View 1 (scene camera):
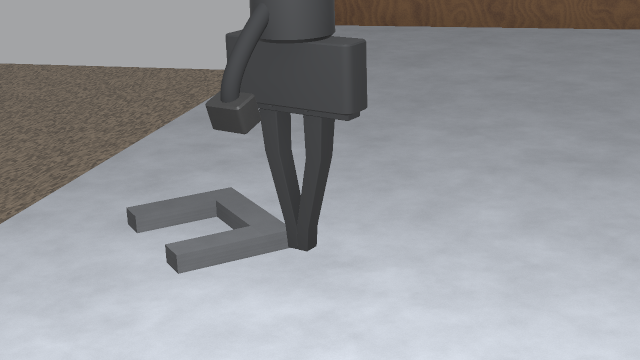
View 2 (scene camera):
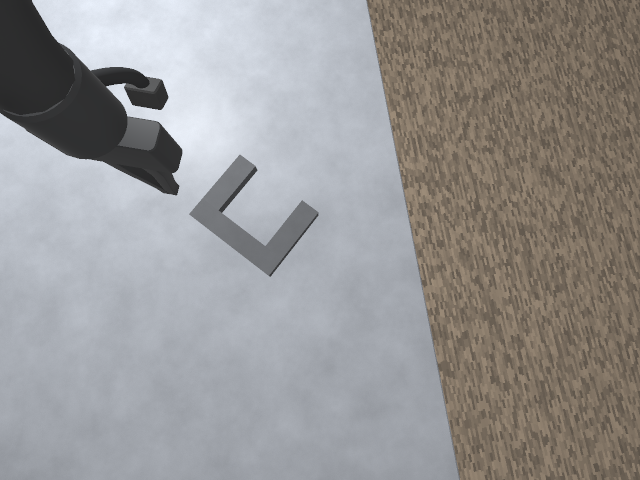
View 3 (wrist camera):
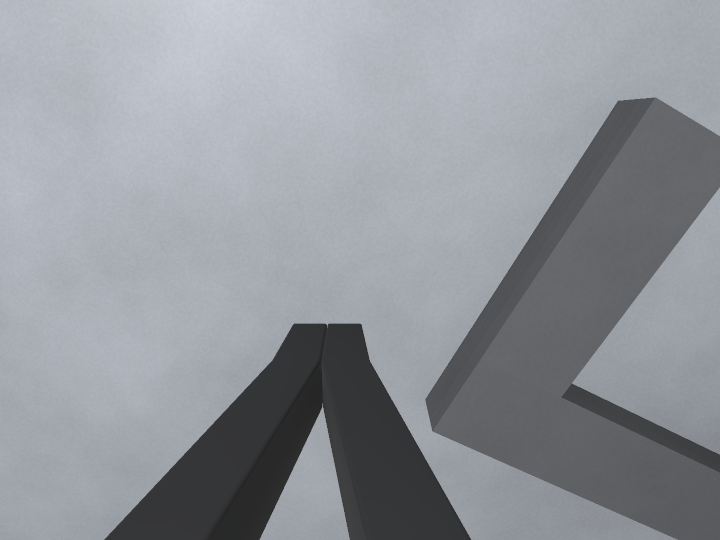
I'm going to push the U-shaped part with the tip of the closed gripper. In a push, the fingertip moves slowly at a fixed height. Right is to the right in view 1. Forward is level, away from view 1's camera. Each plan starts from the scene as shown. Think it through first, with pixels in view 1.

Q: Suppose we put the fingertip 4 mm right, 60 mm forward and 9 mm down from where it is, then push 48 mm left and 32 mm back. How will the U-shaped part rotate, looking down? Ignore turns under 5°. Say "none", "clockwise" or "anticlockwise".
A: Center of mass: [218, 224]
Path: [308, 229] to [251, 244]
Looking along the push, its line passes 63 mm left of the center of mass.
Pushing on the left turns it clockwise.
Answer: clockwise

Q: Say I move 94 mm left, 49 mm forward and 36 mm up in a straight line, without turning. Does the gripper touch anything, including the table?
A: Path of the gripper's tip: [302, 246] to [192, 189]
Height above the table: 17 mm to 53 mm
Nothing is in the way.
Answer: No

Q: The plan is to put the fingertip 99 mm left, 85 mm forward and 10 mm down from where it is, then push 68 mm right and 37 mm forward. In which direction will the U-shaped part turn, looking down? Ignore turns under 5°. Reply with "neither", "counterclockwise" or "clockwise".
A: Center of mass: [218, 224]
Path: [196, 224] to [273, 208]
Looking along the push, its line passes 14 mm left of the center of mass.
Pushing on the left turns it clockwise.
Answer: clockwise

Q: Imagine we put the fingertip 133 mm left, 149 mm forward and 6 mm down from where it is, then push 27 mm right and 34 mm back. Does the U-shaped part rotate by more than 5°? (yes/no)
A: Center of mass: [218, 224]
Path: [168, 198] to [192, 209]
The line of the push goes through the center of mass.
That leaves almost no lever to turn it.
Answer: no

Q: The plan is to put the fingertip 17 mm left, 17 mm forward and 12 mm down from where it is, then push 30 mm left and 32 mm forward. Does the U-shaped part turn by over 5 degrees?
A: Center of mass: [218, 224]
Path: [282, 252] to [249, 239]
The line of the push goes through the center of mass.
That leaves almost no lever to turn it.
Answer: No
